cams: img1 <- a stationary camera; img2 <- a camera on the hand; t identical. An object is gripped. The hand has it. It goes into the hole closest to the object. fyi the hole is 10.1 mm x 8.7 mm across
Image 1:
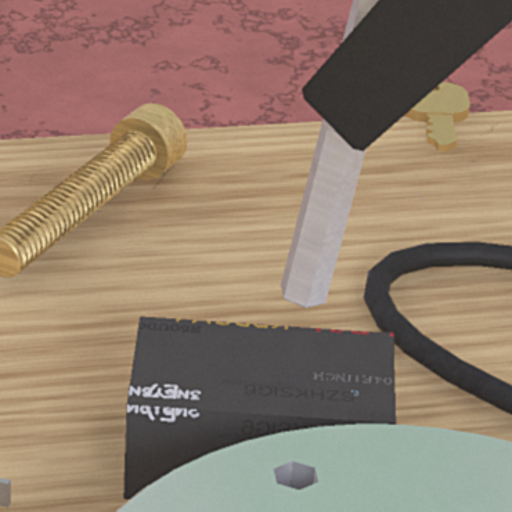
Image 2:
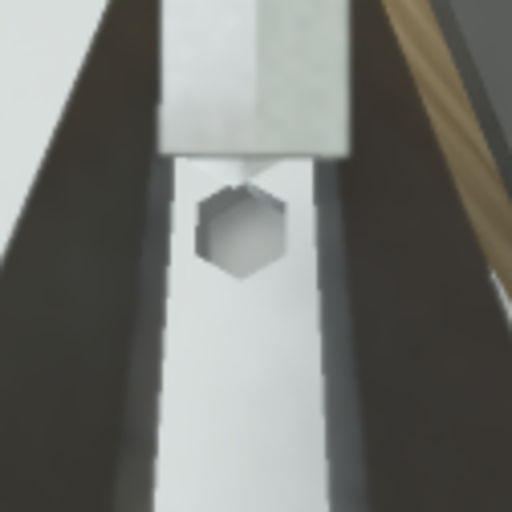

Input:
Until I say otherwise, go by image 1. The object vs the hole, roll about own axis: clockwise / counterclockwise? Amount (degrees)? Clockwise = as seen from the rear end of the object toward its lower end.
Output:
0 deg

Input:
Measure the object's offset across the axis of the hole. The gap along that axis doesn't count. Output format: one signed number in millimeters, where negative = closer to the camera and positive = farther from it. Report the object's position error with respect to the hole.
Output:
3.8

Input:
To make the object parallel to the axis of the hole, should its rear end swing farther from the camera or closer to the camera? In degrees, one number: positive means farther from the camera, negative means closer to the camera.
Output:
-3

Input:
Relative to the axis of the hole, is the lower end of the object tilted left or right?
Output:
left

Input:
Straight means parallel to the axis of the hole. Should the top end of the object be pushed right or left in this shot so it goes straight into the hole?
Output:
Left.
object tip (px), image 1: (302, 296)
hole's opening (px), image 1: (295, 475)
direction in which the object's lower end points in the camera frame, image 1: [-0.21, 0.87, 0.44]
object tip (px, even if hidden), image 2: (234, 126)
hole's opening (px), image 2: (241, 229)
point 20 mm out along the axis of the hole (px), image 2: (221, 199)
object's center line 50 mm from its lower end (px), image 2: (244, 87)
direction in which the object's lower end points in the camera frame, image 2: [0.03, 0.11, 0.99]
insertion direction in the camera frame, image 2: [0.13, 0.23, 0.96]
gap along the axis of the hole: 41.0 mm
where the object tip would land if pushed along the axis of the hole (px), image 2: (273, 200)
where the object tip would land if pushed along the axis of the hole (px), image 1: (289, 463)

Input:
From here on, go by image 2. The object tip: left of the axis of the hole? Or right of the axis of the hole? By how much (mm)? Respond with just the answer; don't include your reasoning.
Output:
right, 3.1 mm
